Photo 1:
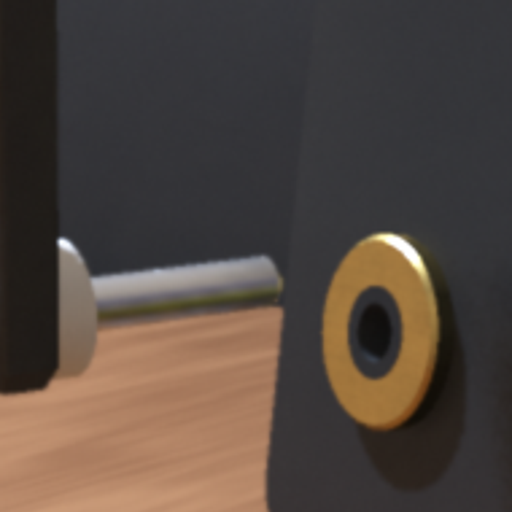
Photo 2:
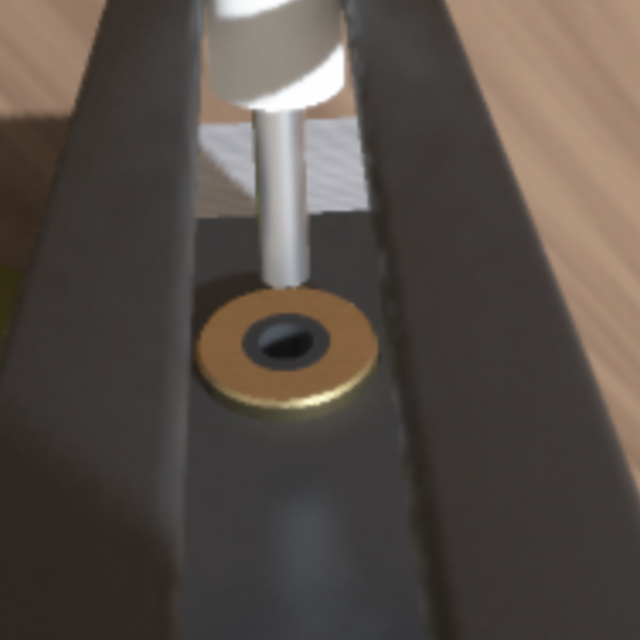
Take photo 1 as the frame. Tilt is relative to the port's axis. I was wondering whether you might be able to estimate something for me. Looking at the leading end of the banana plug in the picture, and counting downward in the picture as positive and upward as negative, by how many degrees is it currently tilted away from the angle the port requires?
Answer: -8°
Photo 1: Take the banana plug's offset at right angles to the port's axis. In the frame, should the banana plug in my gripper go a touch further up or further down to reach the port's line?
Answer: down
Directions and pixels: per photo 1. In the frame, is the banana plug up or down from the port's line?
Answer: It's up from the line in the frame.
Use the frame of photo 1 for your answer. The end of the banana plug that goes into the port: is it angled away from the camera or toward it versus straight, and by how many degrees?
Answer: Toward the camera, 2°
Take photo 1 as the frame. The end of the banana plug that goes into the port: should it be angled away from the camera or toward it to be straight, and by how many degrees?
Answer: Away from the camera, 2°
